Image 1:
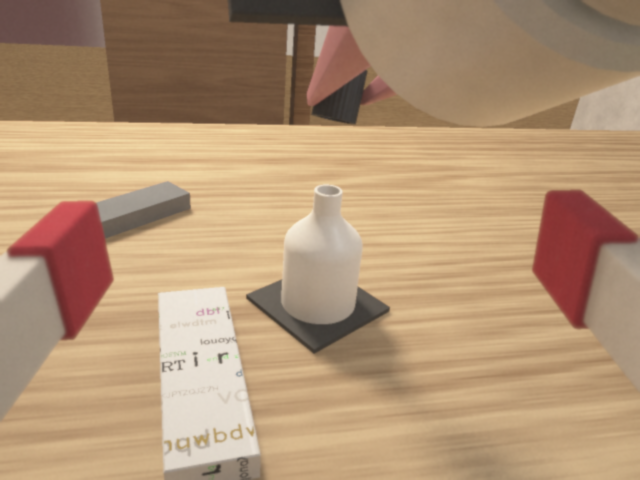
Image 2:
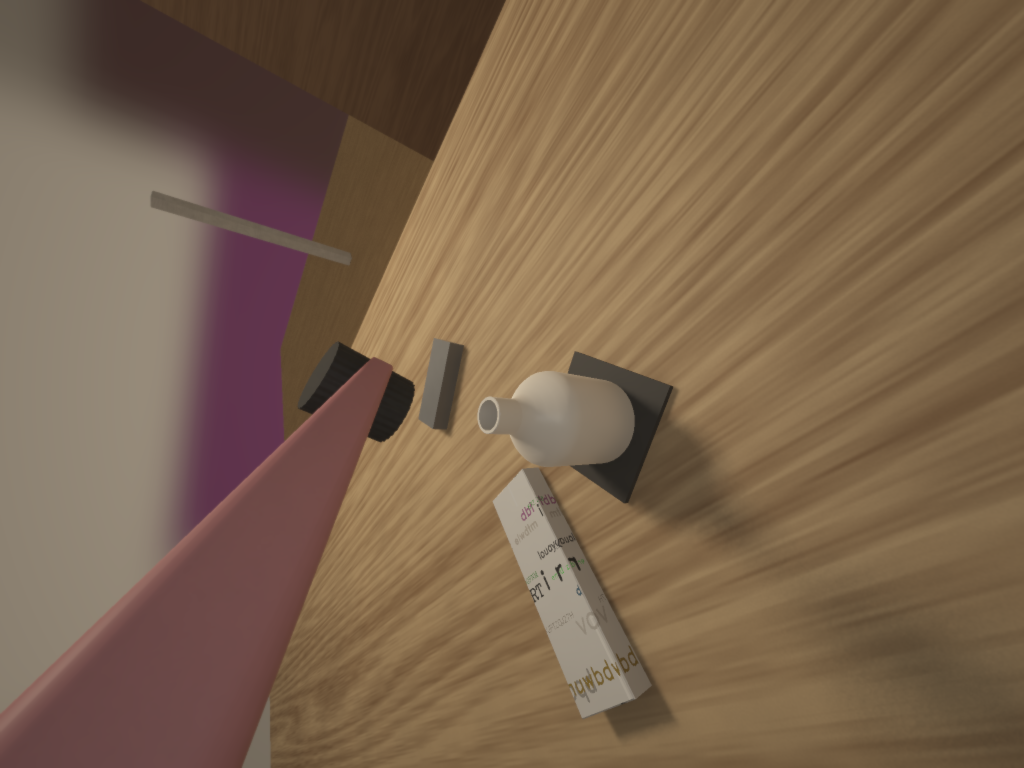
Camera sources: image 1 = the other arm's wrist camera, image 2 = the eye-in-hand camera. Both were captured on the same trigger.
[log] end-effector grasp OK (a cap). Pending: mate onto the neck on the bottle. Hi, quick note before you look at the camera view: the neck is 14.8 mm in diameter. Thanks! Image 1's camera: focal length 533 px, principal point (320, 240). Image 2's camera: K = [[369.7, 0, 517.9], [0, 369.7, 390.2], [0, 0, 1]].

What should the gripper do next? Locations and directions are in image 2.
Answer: Swing the cap's rear end 22° down in the image, pivoting on its leading end. Move the cap 0.8 mm closer to the camera. Then push it straight on.
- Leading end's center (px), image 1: (333, 119)
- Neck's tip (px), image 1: (328, 190)
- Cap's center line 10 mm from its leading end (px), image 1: (338, 98)
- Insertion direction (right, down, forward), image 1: [-0.08, 0.86, 0.50]
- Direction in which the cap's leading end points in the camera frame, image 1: [-0.21, 0.96, 0.15]
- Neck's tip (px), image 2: (487, 415)
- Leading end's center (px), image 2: (395, 410)
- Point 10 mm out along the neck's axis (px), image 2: (466, 414)
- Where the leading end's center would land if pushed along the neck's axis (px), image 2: (486, 415)
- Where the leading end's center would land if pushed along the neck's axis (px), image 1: (327, 190)
